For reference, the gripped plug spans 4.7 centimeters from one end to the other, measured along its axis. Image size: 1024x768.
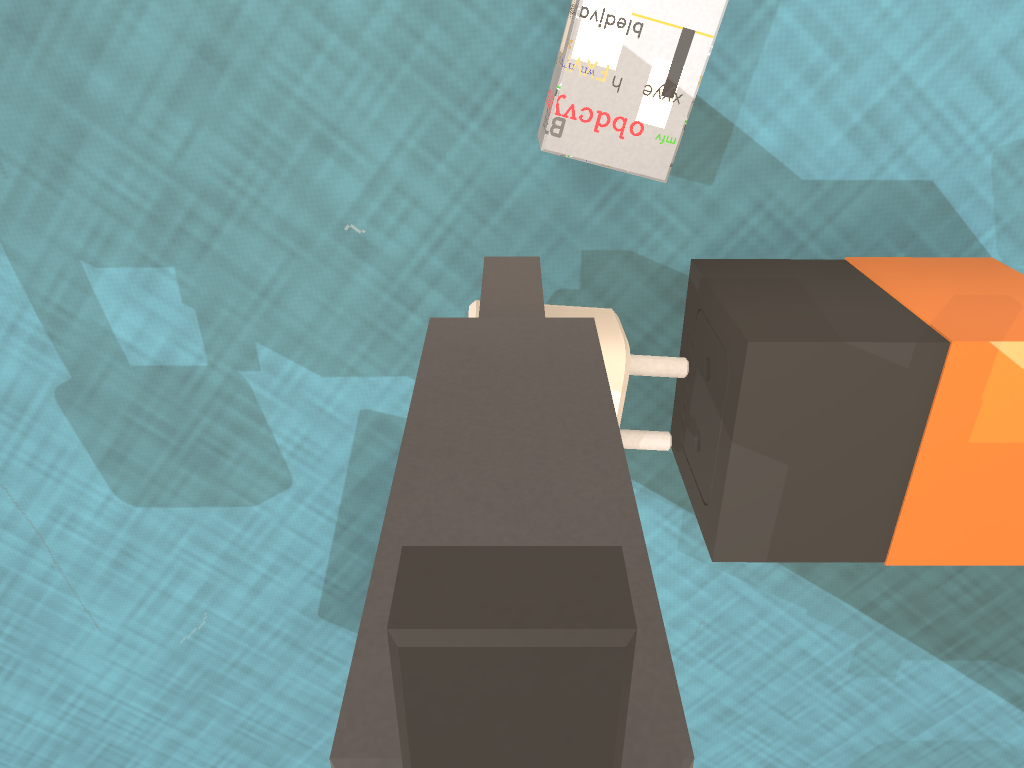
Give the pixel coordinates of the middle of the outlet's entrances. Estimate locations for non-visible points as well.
[702, 405]
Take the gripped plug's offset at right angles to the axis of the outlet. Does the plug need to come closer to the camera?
No.
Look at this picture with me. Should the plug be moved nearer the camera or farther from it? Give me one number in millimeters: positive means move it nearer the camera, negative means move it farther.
-9.7 mm
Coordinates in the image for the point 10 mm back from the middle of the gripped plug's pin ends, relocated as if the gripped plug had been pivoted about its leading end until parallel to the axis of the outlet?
[633, 405]
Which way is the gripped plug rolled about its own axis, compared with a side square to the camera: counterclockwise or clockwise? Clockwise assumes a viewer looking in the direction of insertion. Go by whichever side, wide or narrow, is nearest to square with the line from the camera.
Clockwise
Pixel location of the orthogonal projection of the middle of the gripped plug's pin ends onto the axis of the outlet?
[668, 405]
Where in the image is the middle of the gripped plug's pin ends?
[678, 405]
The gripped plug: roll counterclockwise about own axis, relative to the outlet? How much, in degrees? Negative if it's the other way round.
-2
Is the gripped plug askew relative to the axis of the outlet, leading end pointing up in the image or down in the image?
Down
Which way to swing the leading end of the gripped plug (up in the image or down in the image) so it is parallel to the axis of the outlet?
Up
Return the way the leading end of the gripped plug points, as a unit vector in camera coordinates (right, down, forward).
[1.00, 0.05, 0.08]
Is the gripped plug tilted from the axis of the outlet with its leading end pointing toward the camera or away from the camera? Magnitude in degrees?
Away, 4°
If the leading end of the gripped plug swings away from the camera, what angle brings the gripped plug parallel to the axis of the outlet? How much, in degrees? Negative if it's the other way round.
-4
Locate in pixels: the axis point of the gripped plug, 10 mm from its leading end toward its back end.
[633, 403]
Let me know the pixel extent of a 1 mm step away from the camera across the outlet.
1.1
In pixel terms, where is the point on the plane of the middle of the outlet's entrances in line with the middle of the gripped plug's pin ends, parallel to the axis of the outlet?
[713, 405]
